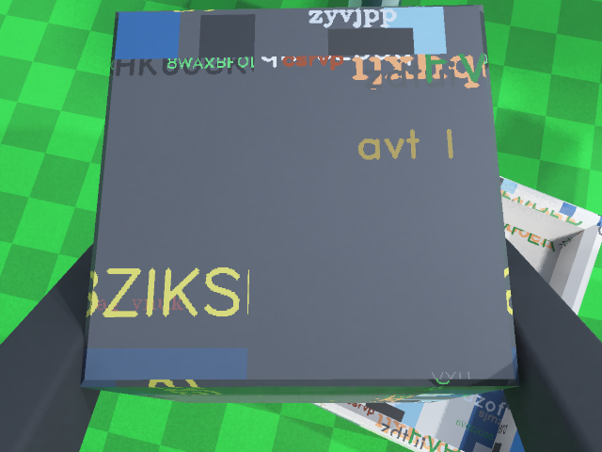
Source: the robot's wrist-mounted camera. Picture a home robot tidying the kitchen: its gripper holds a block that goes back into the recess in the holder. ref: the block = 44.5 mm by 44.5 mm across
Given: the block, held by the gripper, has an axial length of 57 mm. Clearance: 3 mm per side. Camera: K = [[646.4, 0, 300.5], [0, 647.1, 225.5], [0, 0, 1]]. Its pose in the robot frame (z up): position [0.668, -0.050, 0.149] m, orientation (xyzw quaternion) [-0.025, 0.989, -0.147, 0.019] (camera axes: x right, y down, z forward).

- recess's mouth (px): (425, 289)
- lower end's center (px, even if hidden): (307, 284)
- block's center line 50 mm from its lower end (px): (299, 198)
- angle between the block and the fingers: 45°
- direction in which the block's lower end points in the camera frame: [0.03, 0.29, 0.96]
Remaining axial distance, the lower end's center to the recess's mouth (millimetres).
Can't tell exactly when looking along the axis: about 0 to 9 mm. A side view would settle it.
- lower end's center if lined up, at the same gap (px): (428, 286)
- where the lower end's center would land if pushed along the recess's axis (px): (308, 287)
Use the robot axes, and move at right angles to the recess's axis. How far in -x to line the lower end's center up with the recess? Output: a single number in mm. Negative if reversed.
+23.2
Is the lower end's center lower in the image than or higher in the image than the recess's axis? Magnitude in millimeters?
higher, 0.6 mm
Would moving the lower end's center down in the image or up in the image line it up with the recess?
down
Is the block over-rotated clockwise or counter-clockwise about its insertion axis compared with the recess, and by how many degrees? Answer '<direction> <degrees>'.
counter-clockwise 24
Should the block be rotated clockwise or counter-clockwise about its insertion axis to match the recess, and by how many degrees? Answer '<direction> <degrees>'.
clockwise 24
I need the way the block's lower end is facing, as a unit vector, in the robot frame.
[0.00, 0.00, -1.00]
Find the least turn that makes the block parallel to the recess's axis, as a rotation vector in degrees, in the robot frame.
[0, 0, 0]
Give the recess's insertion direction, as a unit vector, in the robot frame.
[0.00, 0.00, -1.00]
